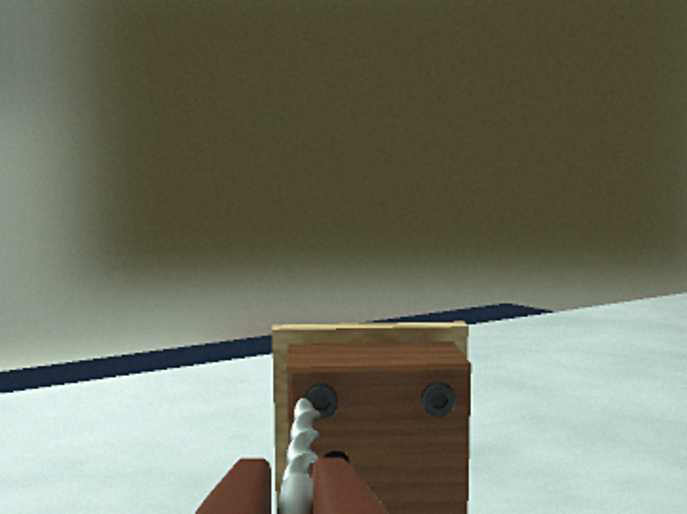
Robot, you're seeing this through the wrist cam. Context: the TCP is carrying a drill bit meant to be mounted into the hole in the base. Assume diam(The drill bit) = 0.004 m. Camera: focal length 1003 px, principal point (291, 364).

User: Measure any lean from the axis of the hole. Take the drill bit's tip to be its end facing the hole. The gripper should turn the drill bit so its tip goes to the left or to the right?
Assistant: So the tip goes to the left.

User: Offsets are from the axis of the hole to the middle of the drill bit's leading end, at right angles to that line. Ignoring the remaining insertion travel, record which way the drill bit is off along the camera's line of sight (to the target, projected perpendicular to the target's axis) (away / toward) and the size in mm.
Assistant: Toward, 14 mm

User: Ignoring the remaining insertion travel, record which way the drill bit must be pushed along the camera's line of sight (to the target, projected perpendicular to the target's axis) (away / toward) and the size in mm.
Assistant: Away, 14 mm

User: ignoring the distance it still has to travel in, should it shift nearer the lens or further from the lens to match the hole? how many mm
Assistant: further from the lens, 14 mm

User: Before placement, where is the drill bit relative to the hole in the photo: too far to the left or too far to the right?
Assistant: It's too far to the left.

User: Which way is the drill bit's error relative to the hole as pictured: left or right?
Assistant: Left
